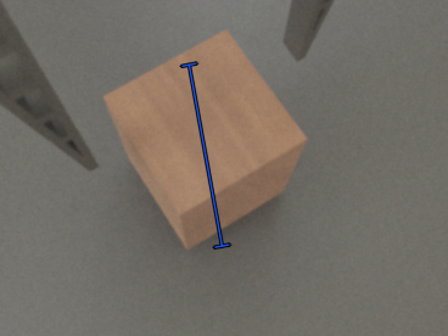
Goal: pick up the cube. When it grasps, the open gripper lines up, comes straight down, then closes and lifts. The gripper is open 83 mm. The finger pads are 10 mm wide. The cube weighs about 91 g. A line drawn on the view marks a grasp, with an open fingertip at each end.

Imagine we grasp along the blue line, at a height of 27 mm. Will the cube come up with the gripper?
Yes
